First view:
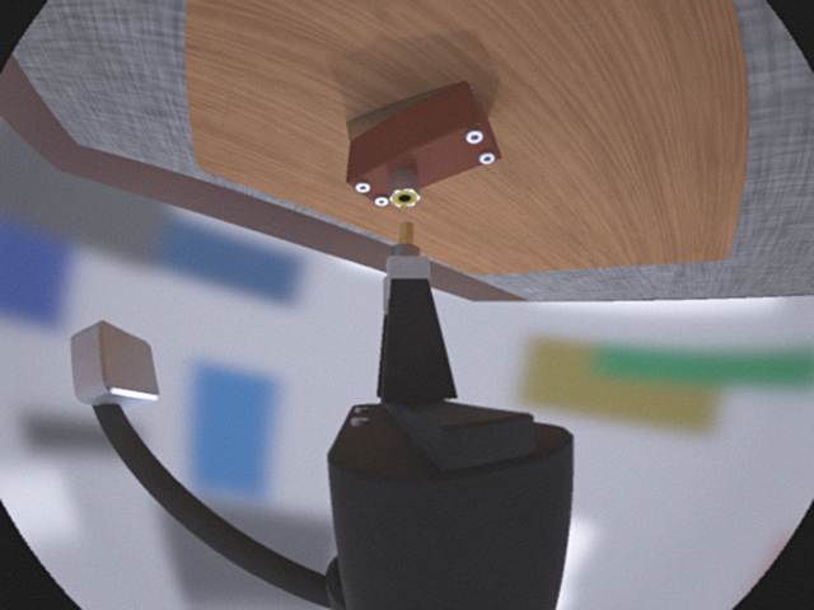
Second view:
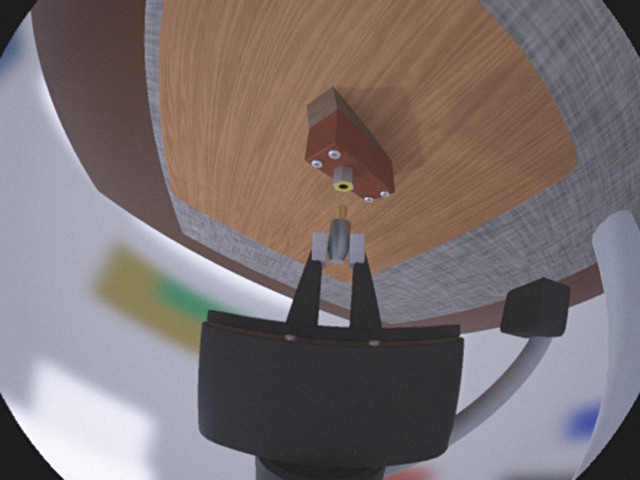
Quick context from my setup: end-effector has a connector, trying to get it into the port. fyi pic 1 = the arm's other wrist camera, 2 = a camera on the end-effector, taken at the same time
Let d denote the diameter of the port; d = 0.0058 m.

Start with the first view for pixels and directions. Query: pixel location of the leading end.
(407, 224)

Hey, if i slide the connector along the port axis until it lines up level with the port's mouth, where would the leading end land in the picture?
(406, 198)

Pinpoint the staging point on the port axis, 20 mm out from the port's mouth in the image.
(406, 240)

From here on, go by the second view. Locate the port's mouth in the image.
(343, 186)

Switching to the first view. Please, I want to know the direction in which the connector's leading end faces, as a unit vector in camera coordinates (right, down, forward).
[0.06, -0.96, 0.29]

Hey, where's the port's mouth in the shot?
(404, 198)

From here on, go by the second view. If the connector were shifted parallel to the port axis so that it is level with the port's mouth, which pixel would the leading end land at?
(343, 187)

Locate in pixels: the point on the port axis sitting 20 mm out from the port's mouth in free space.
(342, 217)

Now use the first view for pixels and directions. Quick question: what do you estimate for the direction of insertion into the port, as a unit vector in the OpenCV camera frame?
[-0.05, -0.94, 0.33]

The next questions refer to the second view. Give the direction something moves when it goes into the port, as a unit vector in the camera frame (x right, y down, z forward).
[0.08, -0.92, 0.37]

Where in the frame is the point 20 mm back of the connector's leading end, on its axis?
(339, 238)

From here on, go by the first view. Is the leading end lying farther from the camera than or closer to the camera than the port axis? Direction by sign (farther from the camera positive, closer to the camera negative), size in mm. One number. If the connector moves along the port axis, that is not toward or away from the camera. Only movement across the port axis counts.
0

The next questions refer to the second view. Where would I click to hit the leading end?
(342, 206)

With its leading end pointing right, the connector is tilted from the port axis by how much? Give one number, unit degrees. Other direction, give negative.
3

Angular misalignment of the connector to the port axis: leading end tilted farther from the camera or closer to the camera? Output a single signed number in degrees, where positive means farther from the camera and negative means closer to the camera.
5

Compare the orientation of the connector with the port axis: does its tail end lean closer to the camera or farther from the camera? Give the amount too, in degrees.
5° closer
